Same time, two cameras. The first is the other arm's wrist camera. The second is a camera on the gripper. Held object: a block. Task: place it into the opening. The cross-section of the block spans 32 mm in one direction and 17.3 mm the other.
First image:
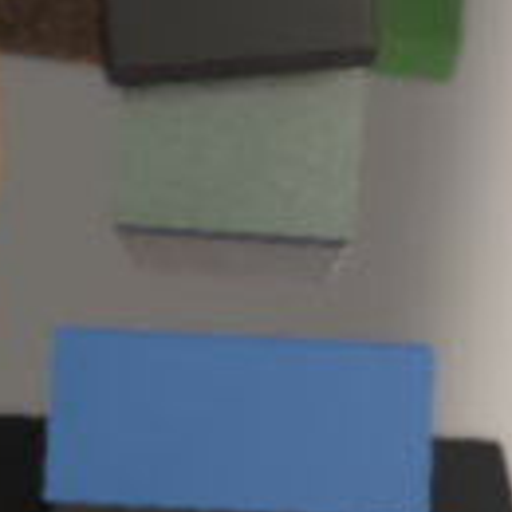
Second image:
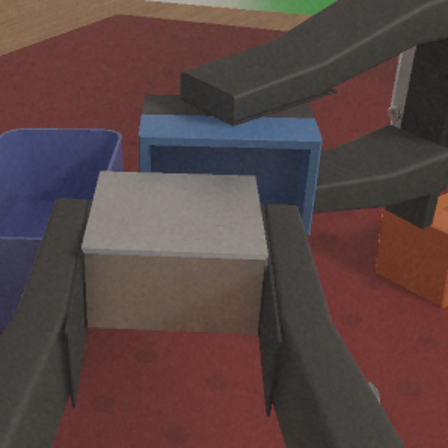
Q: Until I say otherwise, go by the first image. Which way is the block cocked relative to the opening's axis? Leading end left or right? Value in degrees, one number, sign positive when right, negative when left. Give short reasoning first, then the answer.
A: Leading end at [232, 261]
10 mm back along its center line: [240, 137]
If it were straight, that would be at [238, 137]
The difference has a component of 2.7 px right
At about 12.52 px/mm, that's 2.7 / 12.52 = 0.2 mm
Its rear end leans asin(0.2 / 10) = 1° that way, so its leading end points left
=> -1
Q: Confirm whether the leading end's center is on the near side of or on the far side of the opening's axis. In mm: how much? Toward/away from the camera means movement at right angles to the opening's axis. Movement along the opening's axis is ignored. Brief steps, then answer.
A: The first image: leading end at [232, 261], opening at [243, 349]
The second image: leading end at [176, 208], opening at [226, 187]
Let g be the gap along the axis, d the offset away from the first image's camera, and s the offset to the right in the first image
s ≈ -1.2 mm
In the first image it looks 7.0 mm out along the axis: 1.0 g - 0.05 d = 7.0
In the second image it looks -11.0 mm across the axis (right is positive): -0.99 d + 0.12 s = -11.0
Solving: g = 7.5 mm, d = 11.0 mm
=> 11.0 mm to the far side
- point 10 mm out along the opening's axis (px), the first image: [249, 214]
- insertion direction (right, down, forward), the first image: [-0.05, 1.00, -0.06]
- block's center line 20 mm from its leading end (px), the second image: [174, 262]
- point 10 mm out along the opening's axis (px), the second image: [228, 211]
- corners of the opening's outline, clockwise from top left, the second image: [148, 145], [310, 149], [300, 227], [148, 222]
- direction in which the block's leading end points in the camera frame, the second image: [0.07, -0.46, 0.89]
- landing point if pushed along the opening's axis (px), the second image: [176, 190]
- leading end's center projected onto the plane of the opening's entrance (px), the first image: [227, 355]
